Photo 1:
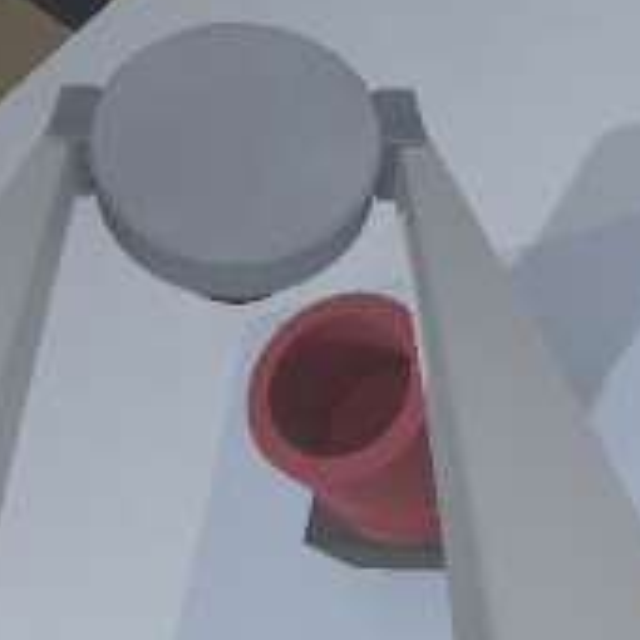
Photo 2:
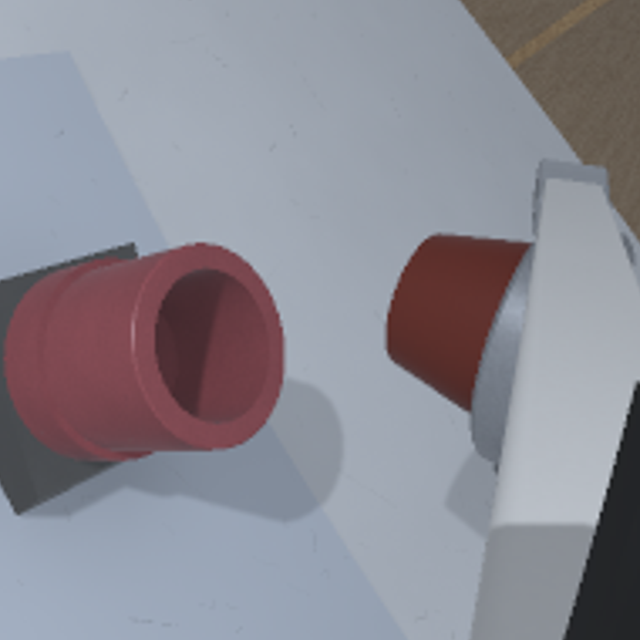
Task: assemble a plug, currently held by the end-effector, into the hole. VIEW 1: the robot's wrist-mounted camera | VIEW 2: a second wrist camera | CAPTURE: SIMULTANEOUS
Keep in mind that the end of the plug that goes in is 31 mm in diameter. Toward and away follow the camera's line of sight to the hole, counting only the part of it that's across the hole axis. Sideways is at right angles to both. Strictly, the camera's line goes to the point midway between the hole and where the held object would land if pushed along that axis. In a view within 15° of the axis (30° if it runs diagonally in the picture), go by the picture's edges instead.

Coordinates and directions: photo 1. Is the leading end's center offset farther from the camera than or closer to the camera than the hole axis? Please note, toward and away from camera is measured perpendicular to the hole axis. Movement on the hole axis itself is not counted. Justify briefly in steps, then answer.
Photo 1: leading end at [235, 240], hole at [337, 384]
Photo 2: leading end at [420, 299], hole at [215, 345]
Let g be the gap along the axis, d the offset away from photo 1's camera, and s the offset downward in photo 1
s ≈ -6.4 mm
In photo 1 it looks 29.4 mm out along the axis: 0.53 g + 0.85 d + 0.03 s = 29.4
In photo 2 it looks -2.9 mm across the axis (down is positive): -0.89 d - 0.45 s = -2.9
Solving: g = 45.4 mm, d = 6.5 mm
Answer: Farther
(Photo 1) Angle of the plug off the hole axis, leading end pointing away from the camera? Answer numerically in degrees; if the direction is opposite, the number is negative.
20
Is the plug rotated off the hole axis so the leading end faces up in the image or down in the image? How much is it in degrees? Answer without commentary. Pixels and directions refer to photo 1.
20 deg down
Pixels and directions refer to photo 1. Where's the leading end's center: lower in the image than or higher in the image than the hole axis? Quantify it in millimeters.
6.4 mm higher
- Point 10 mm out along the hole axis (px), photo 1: [317, 366]
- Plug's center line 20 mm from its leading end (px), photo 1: [235, 175]
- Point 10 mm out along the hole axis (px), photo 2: [249, 340]
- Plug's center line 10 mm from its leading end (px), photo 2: [471, 317]
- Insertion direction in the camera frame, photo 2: [-0.85, 0.14, 0.50]
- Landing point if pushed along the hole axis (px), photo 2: [243, 327]
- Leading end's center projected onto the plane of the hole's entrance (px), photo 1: [340, 343]
